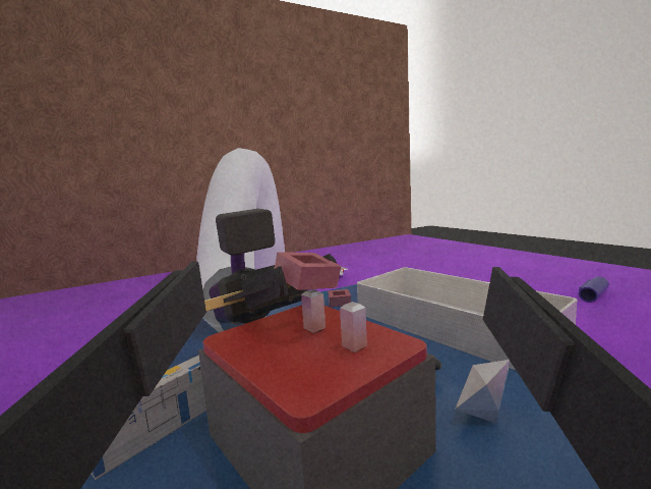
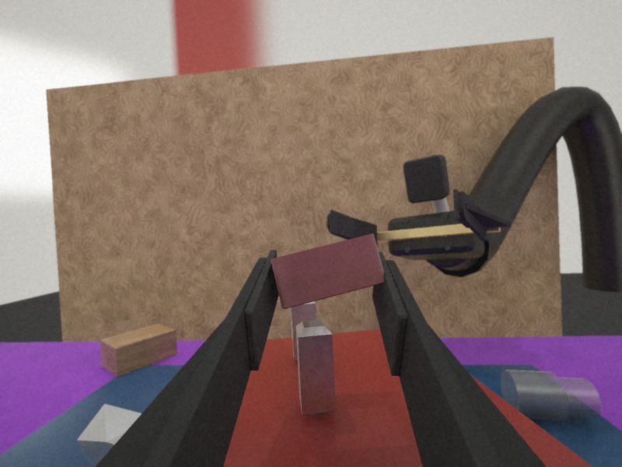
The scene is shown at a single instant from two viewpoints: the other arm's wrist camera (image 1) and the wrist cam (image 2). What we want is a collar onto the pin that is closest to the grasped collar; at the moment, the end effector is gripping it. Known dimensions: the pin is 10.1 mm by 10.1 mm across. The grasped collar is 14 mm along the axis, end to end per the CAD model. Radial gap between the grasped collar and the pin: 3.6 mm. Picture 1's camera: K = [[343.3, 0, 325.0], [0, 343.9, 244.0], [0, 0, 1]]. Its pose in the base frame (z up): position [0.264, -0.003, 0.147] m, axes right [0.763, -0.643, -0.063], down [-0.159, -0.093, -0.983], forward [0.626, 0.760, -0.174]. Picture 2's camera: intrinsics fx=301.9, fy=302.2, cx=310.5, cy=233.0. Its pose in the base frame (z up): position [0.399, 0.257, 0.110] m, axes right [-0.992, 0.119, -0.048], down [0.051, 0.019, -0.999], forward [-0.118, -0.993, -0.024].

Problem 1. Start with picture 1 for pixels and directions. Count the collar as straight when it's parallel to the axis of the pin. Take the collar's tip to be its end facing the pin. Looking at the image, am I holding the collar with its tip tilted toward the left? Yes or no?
Yes
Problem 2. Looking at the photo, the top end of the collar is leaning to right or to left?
right
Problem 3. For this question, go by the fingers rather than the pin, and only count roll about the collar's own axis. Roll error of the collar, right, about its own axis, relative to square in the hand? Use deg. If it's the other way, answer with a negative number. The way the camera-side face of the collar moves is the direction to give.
5
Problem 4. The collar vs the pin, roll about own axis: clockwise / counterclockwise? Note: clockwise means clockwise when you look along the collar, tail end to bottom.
Clockwise
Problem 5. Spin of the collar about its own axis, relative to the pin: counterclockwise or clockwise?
Clockwise
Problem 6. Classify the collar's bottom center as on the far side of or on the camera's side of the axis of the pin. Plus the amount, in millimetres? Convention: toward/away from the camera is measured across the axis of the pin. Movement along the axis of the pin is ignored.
4.8 mm to the camera's side
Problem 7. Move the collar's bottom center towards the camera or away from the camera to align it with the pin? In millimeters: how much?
4.8 mm away
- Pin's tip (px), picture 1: (312, 291)
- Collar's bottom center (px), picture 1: (304, 280)
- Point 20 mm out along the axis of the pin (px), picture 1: (309, 260)
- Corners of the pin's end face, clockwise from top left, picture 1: (305, 291), (312, 289), (318, 291), (311, 293)
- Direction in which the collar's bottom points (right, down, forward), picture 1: [-0.19, 0.96, 0.19]
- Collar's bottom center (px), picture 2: (329, 292)
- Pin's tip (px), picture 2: (312, 323)
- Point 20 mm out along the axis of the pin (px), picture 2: (309, 258)
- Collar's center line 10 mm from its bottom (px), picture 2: (322, 261)
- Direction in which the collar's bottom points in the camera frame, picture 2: [0.25, 0.96, -0.12]
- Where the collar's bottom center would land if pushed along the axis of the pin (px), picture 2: (331, 320)
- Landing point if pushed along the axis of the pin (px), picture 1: (305, 294)
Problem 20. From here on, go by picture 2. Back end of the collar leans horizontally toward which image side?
Left
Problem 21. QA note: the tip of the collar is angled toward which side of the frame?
Right
